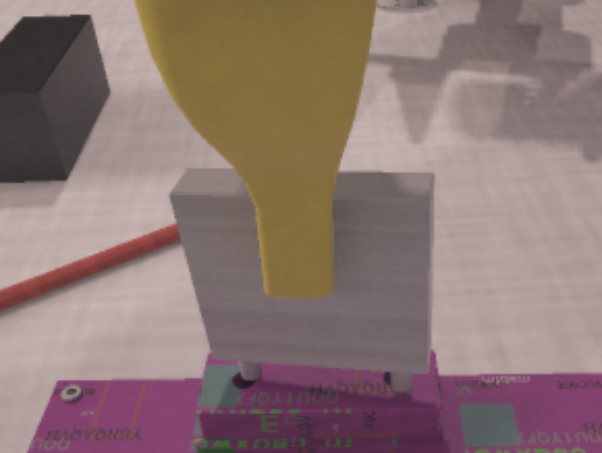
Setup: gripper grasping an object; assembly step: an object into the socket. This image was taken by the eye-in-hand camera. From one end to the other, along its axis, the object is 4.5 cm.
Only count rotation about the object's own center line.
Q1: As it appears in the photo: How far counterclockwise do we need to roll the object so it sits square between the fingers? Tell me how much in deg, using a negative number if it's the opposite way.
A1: 9.8
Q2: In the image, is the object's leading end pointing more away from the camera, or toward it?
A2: Away
